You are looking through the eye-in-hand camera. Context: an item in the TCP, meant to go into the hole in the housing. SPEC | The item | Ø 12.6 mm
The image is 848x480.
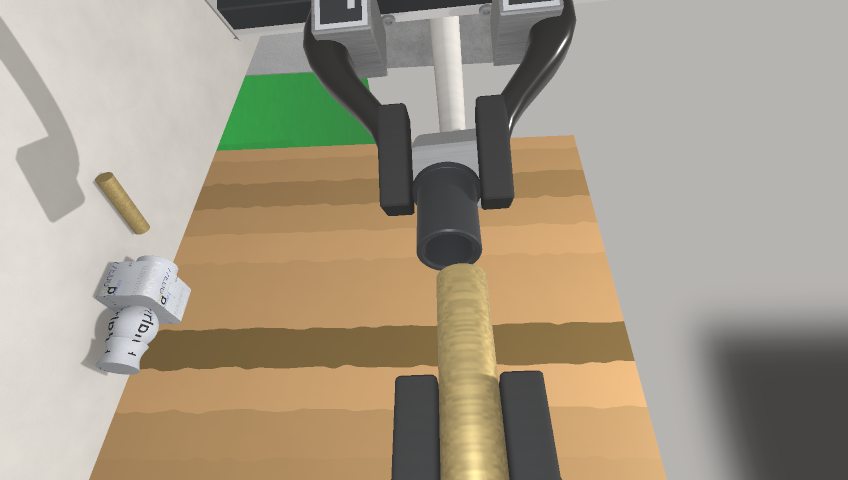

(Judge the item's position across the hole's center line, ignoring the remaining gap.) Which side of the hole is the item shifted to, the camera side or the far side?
The far side, 0.9 mm.
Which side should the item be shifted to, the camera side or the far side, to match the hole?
The camera side, 0.9 mm.
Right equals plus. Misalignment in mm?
2.8 mm
